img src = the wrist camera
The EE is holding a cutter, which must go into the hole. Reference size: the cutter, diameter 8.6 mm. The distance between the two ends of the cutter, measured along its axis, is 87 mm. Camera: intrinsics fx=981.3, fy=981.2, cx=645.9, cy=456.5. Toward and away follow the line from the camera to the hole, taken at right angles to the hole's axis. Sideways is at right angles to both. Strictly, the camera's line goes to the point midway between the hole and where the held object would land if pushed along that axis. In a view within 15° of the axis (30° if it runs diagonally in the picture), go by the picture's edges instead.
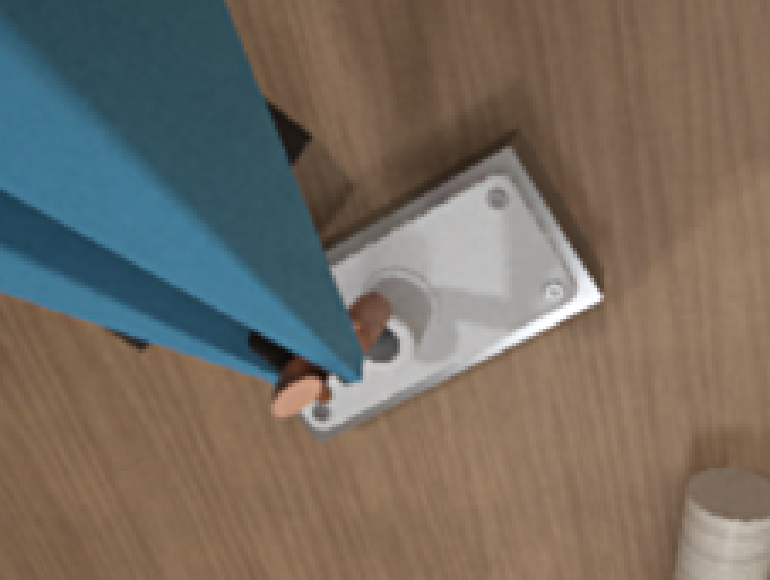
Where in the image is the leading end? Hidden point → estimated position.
(373, 310)
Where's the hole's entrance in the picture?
(378, 344)
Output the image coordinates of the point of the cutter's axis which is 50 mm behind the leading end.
(337, 350)
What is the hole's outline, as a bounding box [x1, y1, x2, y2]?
[356, 324, 400, 363]
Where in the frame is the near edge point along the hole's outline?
(388, 327)
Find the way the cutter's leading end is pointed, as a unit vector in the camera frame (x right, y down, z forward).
[-0.13, -0.29, 0.95]
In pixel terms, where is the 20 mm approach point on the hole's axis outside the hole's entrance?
(358, 380)
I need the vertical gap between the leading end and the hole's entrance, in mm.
9.2 mm
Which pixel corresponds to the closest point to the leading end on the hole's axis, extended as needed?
(369, 360)
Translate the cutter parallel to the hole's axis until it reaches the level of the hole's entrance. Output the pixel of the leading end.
(382, 295)
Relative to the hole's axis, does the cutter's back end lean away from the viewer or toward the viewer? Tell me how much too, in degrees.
Toward, 16 deg
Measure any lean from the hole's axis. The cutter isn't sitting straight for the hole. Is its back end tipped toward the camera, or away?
Toward
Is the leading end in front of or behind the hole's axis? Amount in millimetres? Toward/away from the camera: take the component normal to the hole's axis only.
In front, 12.2 mm
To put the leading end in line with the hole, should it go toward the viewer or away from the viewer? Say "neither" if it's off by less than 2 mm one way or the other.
Away
